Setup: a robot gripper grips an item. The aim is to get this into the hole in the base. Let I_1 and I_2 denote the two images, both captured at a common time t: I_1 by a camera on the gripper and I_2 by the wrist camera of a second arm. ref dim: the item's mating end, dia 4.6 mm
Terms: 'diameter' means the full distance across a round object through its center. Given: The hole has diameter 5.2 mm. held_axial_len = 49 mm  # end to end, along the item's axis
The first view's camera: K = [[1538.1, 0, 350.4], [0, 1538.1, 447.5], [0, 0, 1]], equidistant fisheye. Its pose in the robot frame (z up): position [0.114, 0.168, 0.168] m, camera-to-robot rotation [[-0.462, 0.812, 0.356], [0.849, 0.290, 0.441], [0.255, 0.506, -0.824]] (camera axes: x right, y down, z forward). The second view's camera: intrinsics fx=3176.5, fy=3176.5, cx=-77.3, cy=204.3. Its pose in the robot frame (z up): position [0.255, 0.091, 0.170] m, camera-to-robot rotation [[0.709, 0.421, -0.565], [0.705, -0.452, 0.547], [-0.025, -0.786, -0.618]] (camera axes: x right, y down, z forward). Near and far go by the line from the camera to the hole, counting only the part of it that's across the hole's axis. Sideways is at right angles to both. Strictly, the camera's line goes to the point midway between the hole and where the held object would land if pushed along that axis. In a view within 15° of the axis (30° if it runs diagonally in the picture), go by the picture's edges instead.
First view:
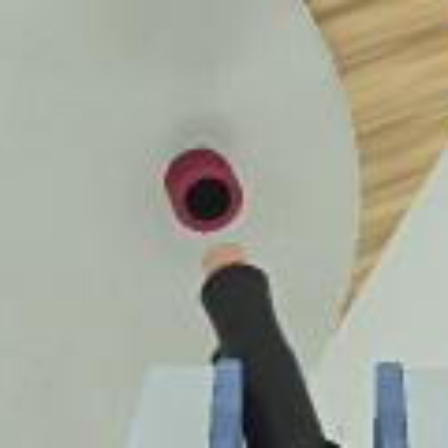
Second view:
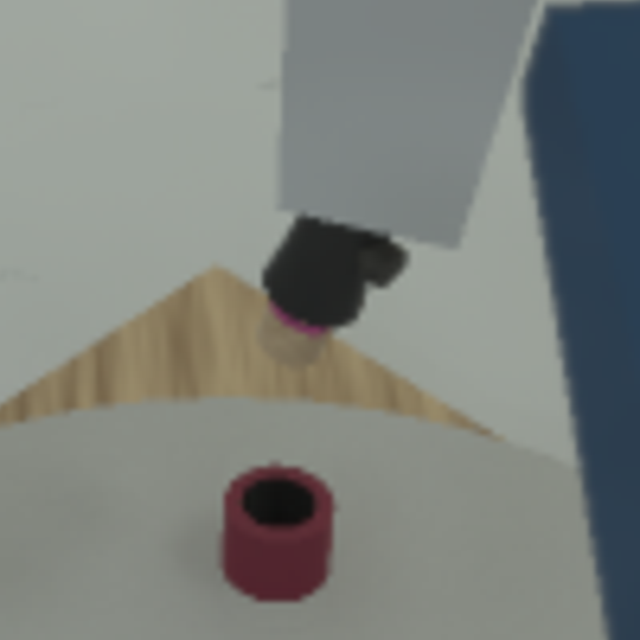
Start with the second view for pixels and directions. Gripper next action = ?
Tilt the item's tail end 16° to the left, pivoting on its tip. Move the item 1.1 mm further from the camera. Then slide it straight in.
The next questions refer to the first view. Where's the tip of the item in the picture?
(223, 259)
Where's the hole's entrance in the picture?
(207, 199)
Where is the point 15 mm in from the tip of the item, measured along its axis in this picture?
(258, 363)
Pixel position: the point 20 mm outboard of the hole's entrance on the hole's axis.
(244, 276)
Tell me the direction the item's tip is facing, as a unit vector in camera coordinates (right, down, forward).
[-0.27, -0.72, 0.64]
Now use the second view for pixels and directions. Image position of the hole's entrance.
(279, 502)
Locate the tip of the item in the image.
(287, 344)
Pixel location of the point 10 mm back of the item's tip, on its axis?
(338, 234)
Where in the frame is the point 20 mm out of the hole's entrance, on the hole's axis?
(292, 279)
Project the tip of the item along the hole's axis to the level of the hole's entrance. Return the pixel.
(277, 513)
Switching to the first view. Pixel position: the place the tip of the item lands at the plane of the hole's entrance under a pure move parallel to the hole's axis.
(197, 201)
